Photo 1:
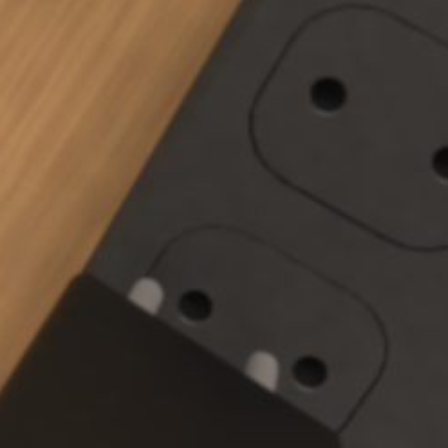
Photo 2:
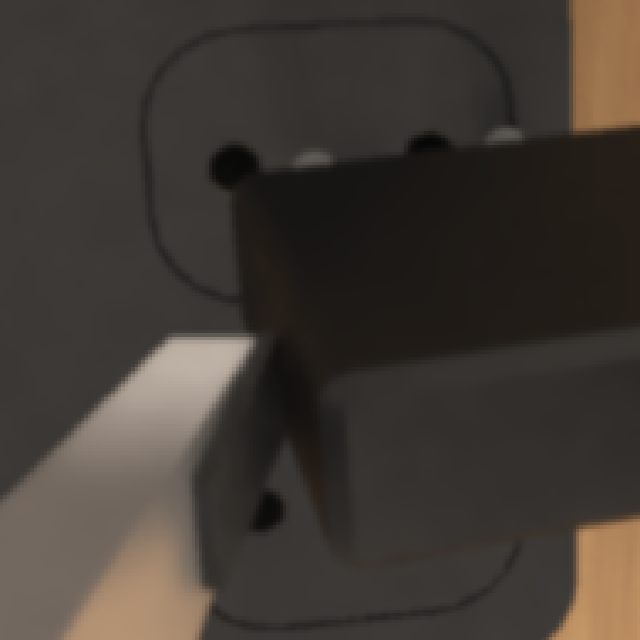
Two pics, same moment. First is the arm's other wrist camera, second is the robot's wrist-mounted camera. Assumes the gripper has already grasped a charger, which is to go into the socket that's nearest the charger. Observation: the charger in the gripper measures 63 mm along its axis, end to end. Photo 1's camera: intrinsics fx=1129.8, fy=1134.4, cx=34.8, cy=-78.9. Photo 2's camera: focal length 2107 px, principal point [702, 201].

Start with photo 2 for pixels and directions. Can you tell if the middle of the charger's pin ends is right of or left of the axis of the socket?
Right
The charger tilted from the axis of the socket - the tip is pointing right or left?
Left
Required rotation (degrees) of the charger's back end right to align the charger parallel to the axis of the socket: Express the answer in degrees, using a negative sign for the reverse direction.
-7
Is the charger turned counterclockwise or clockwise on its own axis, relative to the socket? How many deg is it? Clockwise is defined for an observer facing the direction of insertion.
1° counterclockwise
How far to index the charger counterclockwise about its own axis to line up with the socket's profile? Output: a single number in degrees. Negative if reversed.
-1
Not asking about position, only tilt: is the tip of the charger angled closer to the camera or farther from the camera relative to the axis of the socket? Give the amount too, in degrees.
1° closer
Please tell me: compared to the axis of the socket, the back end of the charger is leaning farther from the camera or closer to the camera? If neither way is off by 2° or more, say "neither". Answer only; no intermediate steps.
neither
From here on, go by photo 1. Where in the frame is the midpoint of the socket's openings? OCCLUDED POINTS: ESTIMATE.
[252, 340]
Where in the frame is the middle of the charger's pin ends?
[205, 327]
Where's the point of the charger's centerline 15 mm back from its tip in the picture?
[187, 380]
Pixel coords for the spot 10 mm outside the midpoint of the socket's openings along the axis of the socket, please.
[251, 380]
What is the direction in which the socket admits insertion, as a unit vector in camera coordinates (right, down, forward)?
[0.19, -0.19, 0.96]
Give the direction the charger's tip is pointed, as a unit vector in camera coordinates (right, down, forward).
[0.30, -0.13, 0.95]
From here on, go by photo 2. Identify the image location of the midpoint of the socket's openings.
[333, 163]
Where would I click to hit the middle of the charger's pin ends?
[409, 158]
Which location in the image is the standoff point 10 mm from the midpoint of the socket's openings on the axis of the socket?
[340, 199]
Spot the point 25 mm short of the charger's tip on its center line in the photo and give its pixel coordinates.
[472, 251]
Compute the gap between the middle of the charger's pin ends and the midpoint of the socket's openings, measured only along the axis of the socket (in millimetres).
2.3
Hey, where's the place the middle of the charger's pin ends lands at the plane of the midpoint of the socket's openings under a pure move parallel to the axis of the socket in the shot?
[407, 151]
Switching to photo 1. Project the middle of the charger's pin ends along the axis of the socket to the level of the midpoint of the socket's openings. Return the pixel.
[205, 319]
